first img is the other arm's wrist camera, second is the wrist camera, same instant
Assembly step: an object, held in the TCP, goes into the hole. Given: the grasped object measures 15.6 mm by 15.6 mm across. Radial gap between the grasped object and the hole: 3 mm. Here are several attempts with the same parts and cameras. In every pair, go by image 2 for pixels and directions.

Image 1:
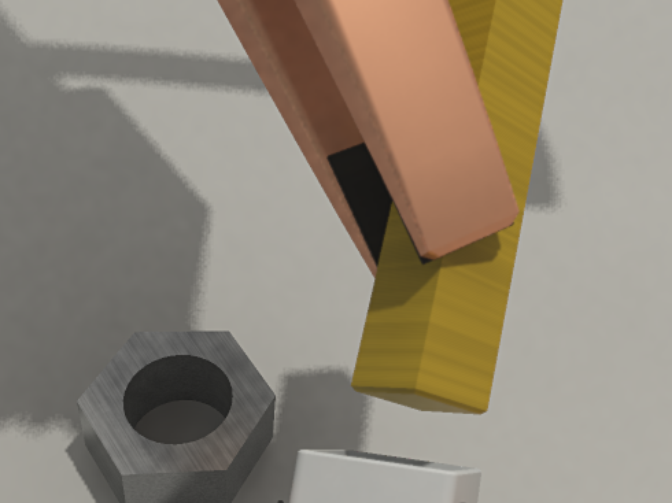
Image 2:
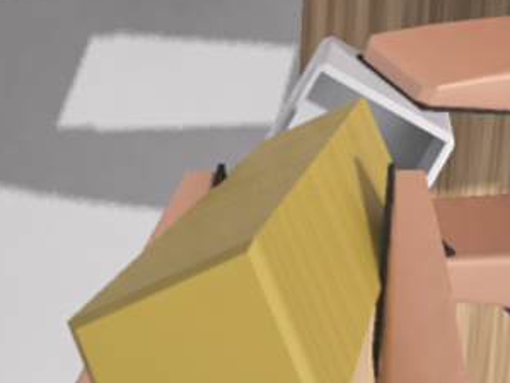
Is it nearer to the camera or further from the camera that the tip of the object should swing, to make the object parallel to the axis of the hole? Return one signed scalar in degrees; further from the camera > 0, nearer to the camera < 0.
-4.0
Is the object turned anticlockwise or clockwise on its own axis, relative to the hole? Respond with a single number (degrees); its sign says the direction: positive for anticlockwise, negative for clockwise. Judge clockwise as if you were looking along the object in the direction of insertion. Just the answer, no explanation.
-35.9

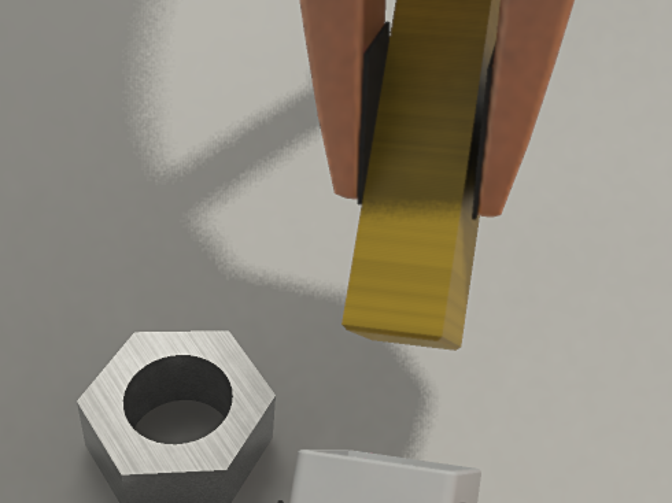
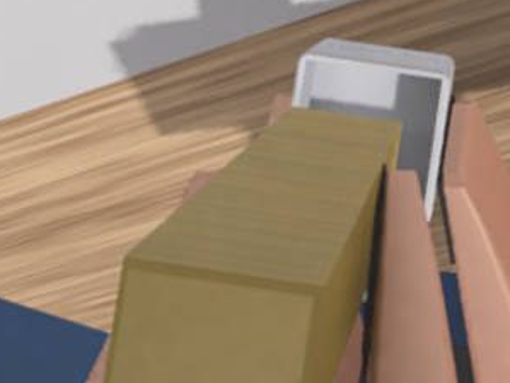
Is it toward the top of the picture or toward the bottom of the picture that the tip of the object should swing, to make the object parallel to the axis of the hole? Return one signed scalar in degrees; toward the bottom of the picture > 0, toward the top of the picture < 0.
0.0
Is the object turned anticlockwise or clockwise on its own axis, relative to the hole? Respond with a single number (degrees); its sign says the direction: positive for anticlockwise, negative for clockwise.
0.0
